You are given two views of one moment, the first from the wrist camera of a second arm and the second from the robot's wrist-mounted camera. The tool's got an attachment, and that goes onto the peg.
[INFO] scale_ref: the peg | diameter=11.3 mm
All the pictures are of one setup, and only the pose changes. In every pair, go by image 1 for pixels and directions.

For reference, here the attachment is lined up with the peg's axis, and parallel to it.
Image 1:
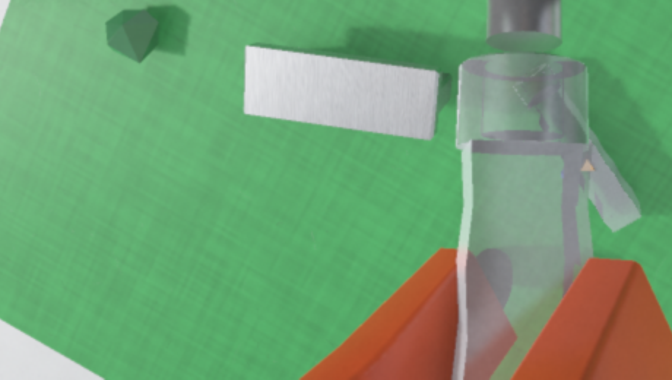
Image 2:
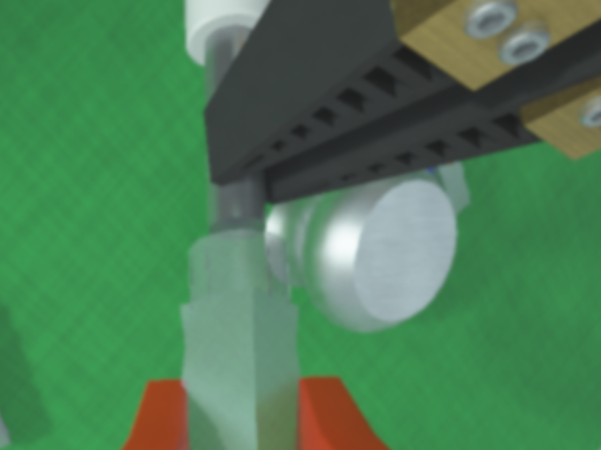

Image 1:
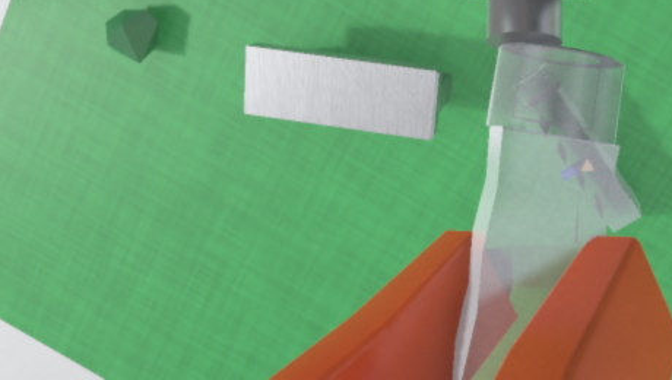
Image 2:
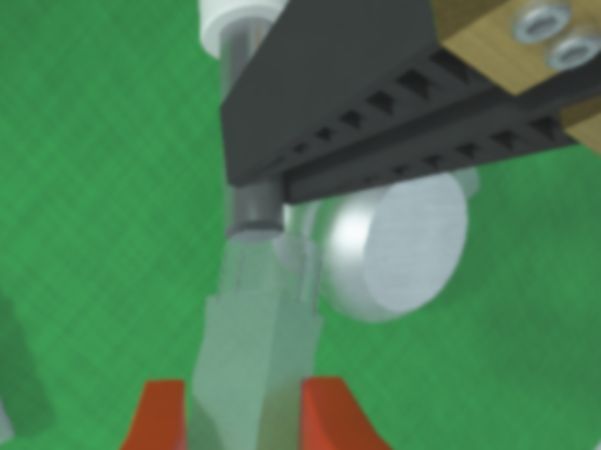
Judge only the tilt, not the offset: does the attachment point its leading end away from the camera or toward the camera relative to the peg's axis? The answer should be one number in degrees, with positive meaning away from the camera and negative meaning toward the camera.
-6.6
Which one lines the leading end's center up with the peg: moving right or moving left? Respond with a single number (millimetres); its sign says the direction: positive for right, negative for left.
-5.5
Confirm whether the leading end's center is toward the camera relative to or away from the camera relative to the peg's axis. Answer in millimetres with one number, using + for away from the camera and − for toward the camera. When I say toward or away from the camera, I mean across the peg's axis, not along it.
+0.2
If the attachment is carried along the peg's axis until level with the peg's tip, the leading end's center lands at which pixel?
[561, 43]

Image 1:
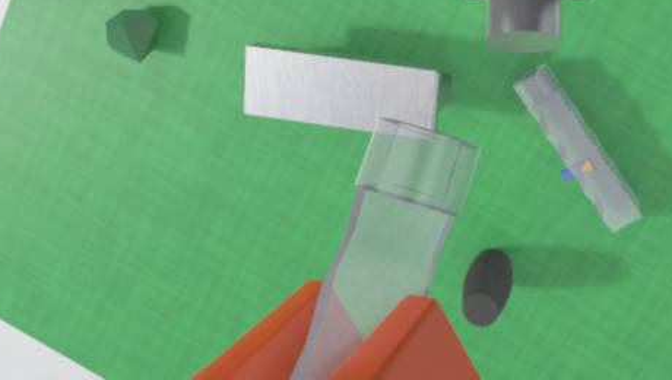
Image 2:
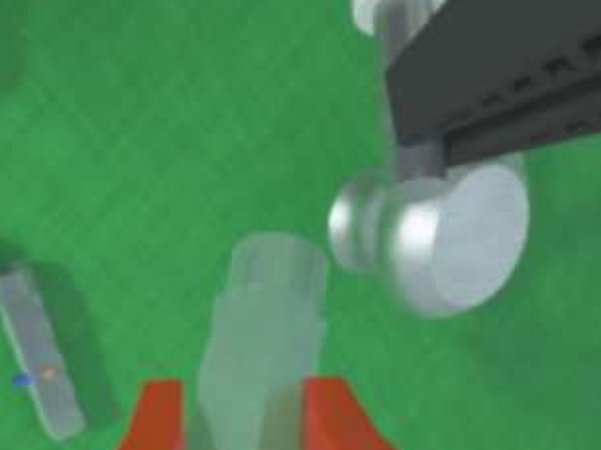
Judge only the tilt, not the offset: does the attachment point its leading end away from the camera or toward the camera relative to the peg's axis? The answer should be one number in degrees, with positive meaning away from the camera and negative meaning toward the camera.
-2.5
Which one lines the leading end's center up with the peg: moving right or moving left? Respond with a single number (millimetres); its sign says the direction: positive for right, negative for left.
+14.3
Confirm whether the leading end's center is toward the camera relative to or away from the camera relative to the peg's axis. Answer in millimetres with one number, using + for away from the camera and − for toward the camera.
+21.7
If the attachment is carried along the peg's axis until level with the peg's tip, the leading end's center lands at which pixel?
[434, 72]

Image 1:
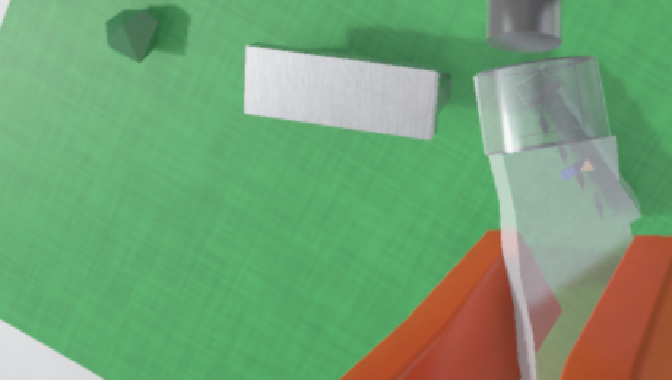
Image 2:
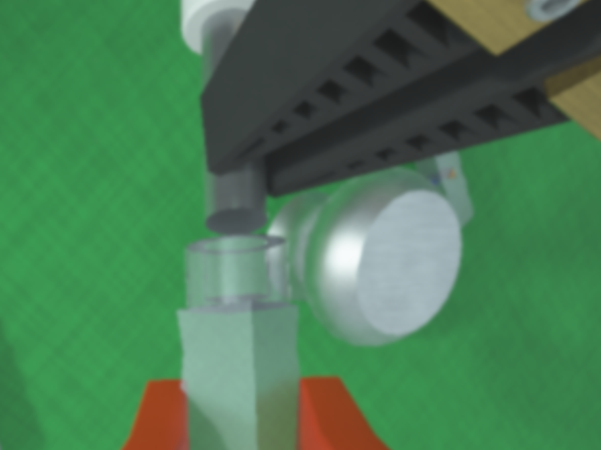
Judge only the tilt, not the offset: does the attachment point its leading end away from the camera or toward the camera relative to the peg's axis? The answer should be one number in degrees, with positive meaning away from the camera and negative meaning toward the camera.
-8.5
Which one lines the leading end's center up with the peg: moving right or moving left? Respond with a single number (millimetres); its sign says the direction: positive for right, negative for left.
-1.7
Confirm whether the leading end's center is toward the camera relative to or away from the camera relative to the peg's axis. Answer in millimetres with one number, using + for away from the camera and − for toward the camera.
+2.0
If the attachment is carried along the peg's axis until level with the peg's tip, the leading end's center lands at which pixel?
[535, 46]
